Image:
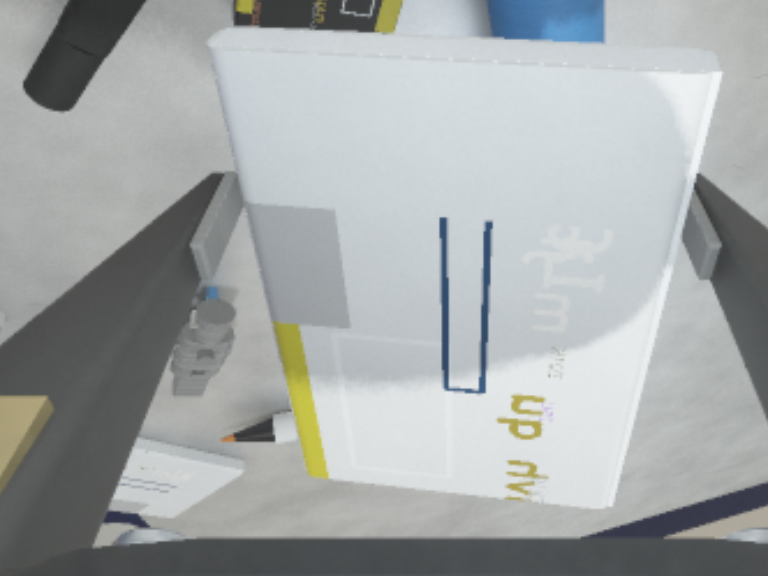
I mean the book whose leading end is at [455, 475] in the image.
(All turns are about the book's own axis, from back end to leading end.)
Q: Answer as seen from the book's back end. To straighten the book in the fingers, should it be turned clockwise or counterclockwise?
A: Counterclockwise
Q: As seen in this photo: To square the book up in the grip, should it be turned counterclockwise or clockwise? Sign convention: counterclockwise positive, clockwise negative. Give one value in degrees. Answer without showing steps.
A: 7
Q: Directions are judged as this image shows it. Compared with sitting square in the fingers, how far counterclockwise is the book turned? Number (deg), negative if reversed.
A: -7
